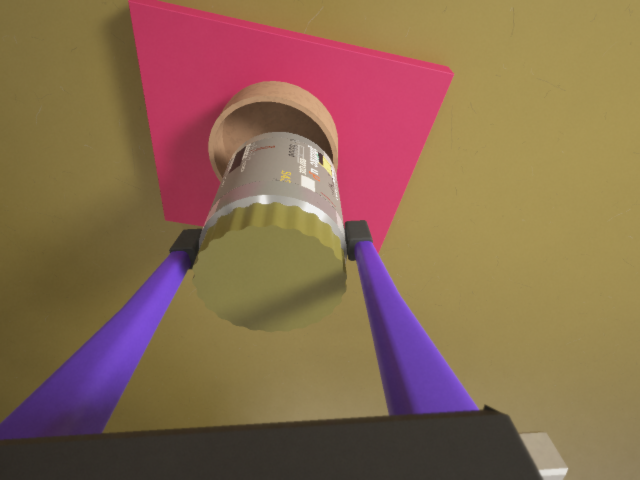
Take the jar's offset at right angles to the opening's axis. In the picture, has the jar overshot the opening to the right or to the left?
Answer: It has overshot to the right.
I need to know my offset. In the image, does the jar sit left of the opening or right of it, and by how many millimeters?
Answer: Right of it, 7 mm
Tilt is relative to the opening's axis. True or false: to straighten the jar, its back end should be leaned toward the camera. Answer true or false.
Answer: false
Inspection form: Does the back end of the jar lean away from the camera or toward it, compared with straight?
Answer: The back end leans 5° toward the camera.
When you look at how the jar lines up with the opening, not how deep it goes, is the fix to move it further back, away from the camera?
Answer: No
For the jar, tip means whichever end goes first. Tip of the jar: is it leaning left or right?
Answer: Left.
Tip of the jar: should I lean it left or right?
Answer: Right.
